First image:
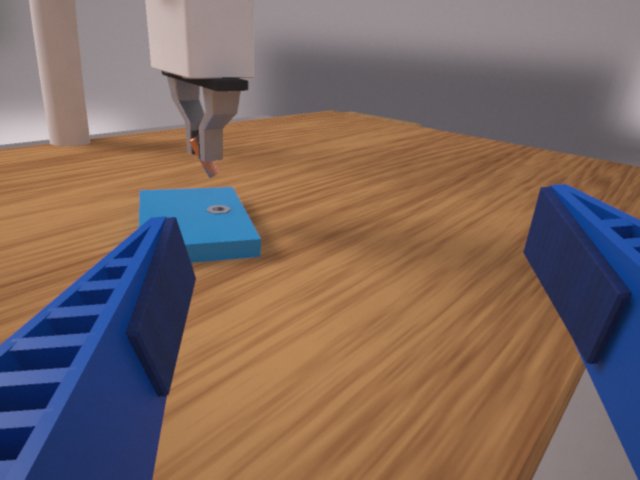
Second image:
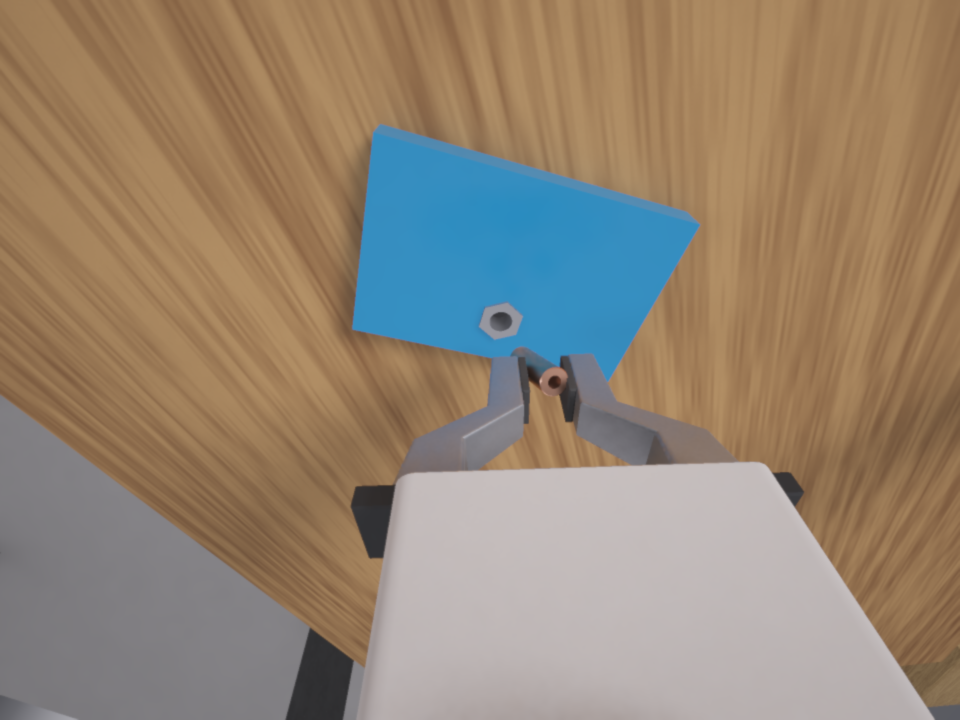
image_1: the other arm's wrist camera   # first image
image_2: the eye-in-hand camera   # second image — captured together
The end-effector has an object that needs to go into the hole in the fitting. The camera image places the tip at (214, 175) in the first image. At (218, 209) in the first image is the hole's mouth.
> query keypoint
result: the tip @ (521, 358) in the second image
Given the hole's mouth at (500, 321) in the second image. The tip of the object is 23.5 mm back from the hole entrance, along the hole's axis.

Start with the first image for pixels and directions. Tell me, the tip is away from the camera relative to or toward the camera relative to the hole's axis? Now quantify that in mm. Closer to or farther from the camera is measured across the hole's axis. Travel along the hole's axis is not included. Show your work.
The first image: tip at (214, 175), hole at (218, 209)
The second image: tip at (521, 358), hole at (500, 321)
Let g be the gap along the axis, d the offset away from the first image's camera, and s the offset to the right in the first image
s ≈ -2.3 mm
In the first image it looks 24.0 mm out along the axis: 0.94 g + 0.34 d = 24.0
In the second image it looks 6.0 mm across the axis (right is positive): 0.88 d - 0.47 s = 6.0
Solving: g = 23.5 mm, d = 5.6 mm
So: 5.6 mm away
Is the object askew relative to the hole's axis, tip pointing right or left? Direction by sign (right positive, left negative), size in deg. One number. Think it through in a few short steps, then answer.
Tip at (214, 175)
20 mm back along its center line: (200, 149)
If it were straight, that would be at (213, 146)
The difference has a component of 13.4 px left
At about 1.49 px/mm, that's 13.4 / 1.49 = 9.0 mm
Its tail end leans asin(9.0 / 20) = 27° that way, so its tip points right
So: 27
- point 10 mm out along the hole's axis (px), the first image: (218, 195)
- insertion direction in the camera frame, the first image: [-0.06, 0.92, 0.40]
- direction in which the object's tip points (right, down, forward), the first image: [0.40, 0.83, 0.39]
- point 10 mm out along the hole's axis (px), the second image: (502, 336)
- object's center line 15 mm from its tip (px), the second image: (537, 369)
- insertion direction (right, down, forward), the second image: [-0.01, -0.62, 0.78]
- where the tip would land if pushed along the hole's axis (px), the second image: (516, 321)
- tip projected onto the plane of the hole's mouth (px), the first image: (215, 206)
